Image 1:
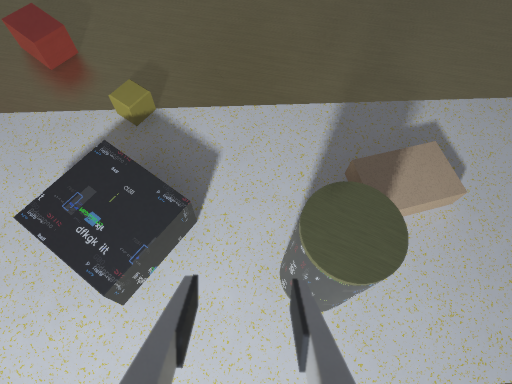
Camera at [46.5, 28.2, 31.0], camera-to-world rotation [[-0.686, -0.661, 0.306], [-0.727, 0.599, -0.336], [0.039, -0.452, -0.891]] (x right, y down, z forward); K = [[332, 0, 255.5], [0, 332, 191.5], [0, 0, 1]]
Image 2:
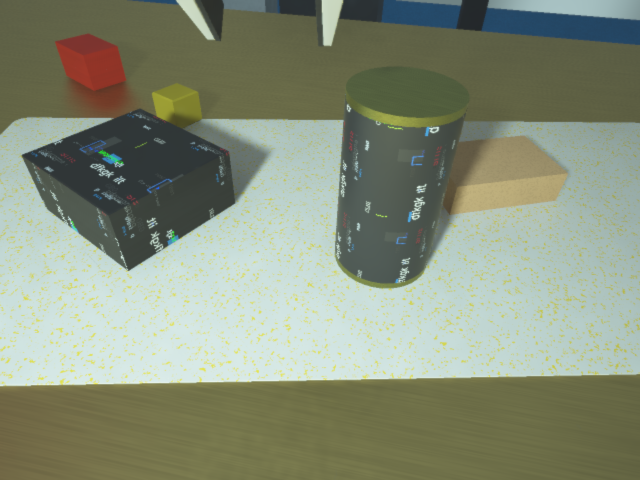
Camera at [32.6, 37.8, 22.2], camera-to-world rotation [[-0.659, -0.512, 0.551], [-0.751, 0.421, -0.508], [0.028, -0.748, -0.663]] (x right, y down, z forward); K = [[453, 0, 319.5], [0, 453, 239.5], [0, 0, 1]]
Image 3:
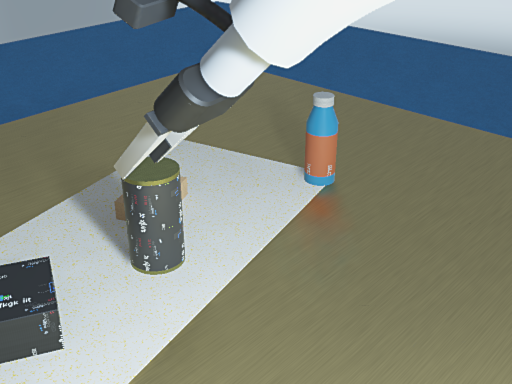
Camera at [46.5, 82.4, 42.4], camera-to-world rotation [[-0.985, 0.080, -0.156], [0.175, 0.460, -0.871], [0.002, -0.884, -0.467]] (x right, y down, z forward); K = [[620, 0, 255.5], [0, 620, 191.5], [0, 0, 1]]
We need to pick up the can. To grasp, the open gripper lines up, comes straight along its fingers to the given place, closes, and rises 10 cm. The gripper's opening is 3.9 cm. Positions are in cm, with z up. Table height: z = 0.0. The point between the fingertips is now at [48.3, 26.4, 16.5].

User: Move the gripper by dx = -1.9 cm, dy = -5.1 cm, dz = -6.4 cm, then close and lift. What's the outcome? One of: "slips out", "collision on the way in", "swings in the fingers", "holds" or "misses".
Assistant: collision on the way in

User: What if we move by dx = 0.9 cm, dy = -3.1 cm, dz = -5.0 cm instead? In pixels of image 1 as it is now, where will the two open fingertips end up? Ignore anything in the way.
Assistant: [239, 258] and [304, 261]

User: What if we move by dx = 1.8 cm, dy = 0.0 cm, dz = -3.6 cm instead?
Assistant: [185, 278] and [258, 281]

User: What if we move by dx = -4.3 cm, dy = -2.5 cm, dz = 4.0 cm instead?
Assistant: [337, 314] and [465, 319]

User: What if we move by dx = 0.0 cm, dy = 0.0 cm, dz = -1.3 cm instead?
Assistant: [201, 295] and [287, 298]
